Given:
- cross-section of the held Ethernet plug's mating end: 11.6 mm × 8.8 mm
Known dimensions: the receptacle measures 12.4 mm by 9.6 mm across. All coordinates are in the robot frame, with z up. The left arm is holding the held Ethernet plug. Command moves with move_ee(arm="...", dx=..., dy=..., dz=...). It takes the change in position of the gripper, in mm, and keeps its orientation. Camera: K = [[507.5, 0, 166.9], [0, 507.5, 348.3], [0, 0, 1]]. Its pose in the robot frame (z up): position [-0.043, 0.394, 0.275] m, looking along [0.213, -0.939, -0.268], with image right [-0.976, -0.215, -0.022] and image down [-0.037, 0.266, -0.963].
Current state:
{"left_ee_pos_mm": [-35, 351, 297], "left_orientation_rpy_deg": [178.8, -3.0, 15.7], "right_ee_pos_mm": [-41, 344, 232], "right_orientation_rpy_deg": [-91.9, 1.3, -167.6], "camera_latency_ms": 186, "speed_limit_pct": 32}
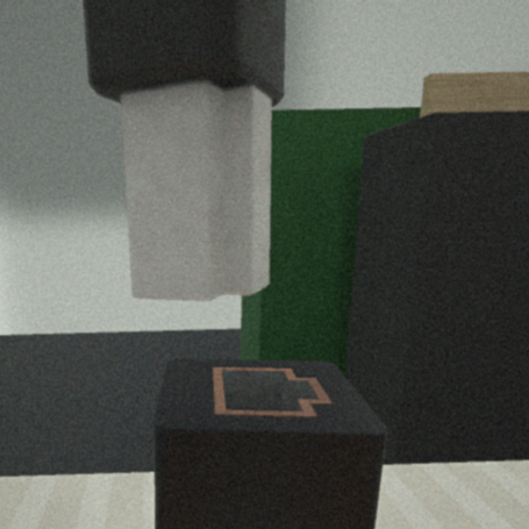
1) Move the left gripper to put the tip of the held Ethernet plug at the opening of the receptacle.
move_ee(arm="left", dx=-5, dy=-9, dz=-12)
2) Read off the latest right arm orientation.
[-91.9, 1.3, -167.6]
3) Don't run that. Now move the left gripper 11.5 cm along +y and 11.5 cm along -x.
move_ee(arm="left", dx=-115, dy=115, dz=0)
